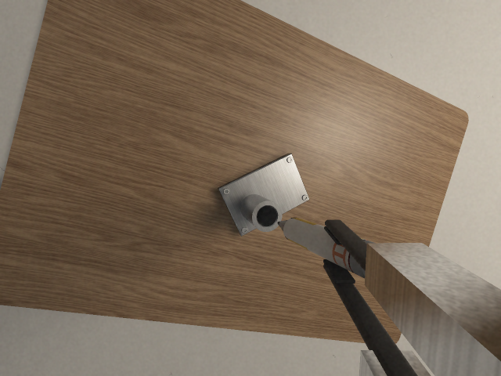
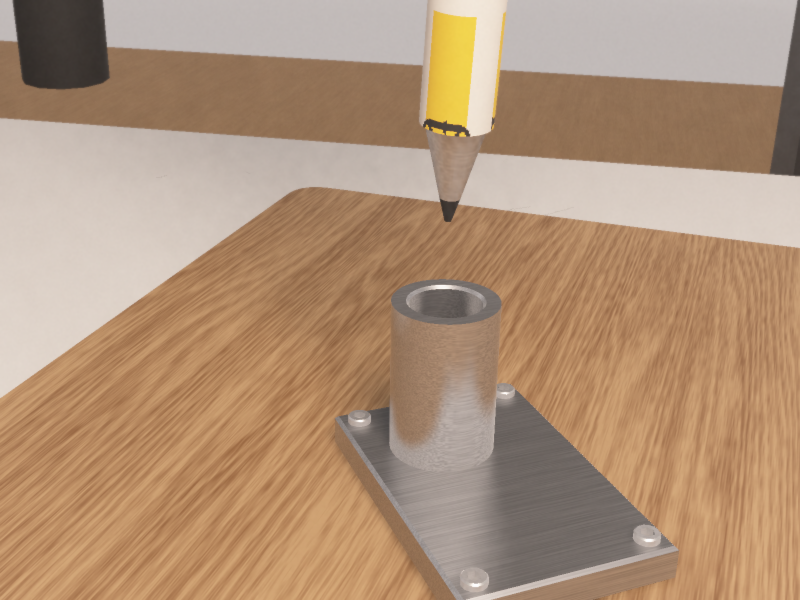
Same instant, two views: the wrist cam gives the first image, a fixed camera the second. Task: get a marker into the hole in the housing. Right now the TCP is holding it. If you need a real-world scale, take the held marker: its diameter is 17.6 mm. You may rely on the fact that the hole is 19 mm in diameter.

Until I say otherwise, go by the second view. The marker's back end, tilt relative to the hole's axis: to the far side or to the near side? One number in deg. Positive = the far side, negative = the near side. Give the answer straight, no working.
-5

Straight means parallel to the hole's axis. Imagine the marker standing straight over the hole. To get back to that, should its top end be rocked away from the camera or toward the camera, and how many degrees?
Away from the camera, 5 degrees.

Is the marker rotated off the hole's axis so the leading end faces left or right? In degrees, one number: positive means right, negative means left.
-3

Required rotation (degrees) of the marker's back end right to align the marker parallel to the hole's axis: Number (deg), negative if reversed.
-3
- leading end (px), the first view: (278, 222)
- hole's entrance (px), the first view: (267, 216)
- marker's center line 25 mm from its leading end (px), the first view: (293, 229)
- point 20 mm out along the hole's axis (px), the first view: (275, 221)
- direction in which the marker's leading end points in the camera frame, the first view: [-0.36, -0.07, 0.93]
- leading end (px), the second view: (447, 220)
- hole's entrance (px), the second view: (446, 300)
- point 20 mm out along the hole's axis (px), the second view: (448, 227)
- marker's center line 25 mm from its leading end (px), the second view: (456, 124)
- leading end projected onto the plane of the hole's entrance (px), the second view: (445, 303)
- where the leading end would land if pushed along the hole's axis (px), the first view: (268, 216)
